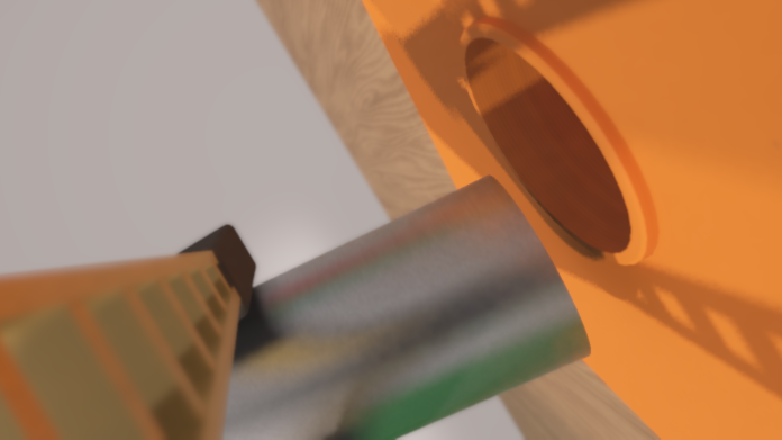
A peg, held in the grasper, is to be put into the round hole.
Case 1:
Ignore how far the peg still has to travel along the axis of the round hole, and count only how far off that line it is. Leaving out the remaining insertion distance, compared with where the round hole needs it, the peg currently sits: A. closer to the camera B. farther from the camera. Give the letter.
B
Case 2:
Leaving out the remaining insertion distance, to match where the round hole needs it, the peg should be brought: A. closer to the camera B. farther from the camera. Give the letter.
A
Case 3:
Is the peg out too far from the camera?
Yes
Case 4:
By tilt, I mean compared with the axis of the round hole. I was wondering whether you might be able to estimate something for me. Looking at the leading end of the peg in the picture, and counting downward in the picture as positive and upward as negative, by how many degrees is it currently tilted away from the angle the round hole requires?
+6°
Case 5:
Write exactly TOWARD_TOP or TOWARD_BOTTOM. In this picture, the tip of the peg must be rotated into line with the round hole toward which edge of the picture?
TOWARD_TOP
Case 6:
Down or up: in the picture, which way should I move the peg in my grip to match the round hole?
up
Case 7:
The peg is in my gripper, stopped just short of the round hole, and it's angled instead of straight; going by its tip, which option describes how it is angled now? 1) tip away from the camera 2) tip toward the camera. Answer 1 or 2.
2
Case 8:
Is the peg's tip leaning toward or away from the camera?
It's leaning toward the camera.
